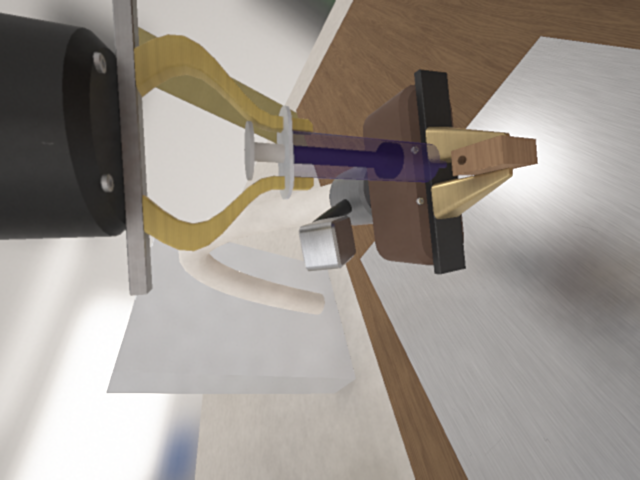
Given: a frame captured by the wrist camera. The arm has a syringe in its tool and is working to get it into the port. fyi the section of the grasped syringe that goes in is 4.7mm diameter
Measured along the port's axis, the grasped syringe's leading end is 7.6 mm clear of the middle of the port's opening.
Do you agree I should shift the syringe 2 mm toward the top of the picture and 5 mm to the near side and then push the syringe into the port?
No. Swing the syringe's back end 3° toward the bottom of the picture and 11° to the near side, pivoting on its leading end. Then make that move, and guide it straight in.
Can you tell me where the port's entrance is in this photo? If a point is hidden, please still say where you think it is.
(462, 160)
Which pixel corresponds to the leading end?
(444, 164)
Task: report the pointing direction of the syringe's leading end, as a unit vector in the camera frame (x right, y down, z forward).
[0.94, -0.04, 0.34]
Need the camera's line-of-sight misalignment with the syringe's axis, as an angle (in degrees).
47°
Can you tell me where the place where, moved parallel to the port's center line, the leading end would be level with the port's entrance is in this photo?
(453, 164)
